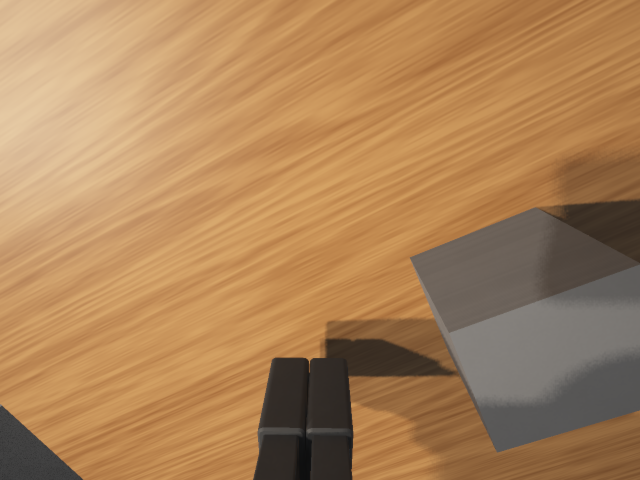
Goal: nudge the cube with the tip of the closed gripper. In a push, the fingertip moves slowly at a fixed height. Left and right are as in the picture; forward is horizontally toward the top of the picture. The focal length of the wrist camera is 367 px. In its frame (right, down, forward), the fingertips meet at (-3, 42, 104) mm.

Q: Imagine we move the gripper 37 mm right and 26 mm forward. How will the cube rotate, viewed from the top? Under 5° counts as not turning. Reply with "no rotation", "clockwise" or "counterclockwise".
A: clockwise
